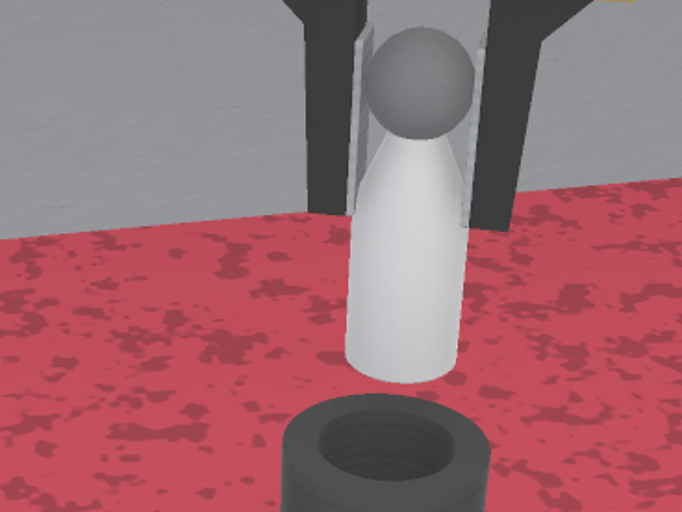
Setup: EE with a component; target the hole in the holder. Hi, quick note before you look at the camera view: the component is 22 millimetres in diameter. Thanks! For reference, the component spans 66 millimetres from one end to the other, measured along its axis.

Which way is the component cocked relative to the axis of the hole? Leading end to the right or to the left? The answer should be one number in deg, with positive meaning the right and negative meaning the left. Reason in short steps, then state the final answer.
Leading end at (400, 356)
50 mm back along its center line: (418, 115)
If it were straight, that would be at (418, 112)
The difference has a component of 0.4 px to the left
At about 5.54 px/mm, that's 0.4 / 5.54 = 0.1 mm
Its top leans asin(0.1 / 50) = 0° that way
Answer: 0
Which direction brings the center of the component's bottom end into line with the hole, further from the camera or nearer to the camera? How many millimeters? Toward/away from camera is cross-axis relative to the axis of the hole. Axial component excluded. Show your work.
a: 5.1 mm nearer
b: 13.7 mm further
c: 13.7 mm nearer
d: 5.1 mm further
Leading end at (400, 356), hole at (386, 443)
Gap along the axis ≈ 12.1 mm
Pushed straight in, it lands at (396, 409)
Its miss has a component of 34.5 px further from the camera
Scale that way ≈ 2.51 px/mm
Offset = 34.5 / 2.51 = 13.7 mm
Answer: c
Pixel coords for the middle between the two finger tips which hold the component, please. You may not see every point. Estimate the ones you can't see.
(411, 209)
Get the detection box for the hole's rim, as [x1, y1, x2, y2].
[316, 409, 456, 481]
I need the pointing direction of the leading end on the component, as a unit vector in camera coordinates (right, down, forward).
[-0.01, 0.84, 0.53]
